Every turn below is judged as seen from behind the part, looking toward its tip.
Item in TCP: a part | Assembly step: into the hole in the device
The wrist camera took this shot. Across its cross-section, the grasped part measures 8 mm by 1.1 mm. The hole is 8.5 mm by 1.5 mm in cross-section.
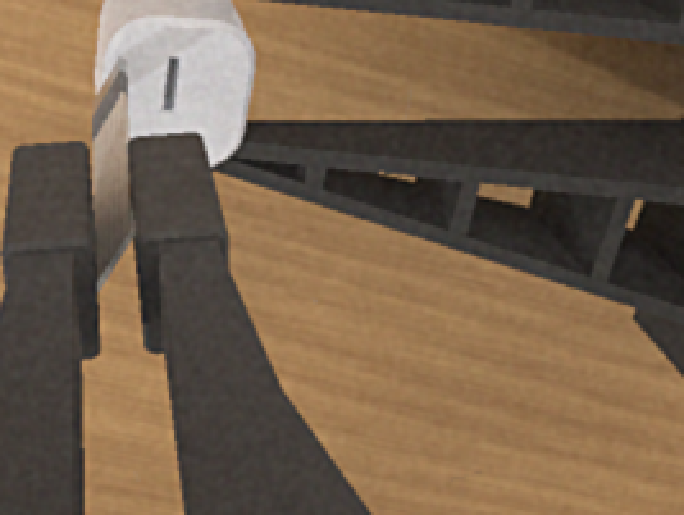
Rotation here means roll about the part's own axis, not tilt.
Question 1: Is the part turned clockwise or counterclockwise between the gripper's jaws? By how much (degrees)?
clockwise, 31°
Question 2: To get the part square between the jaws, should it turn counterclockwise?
yes
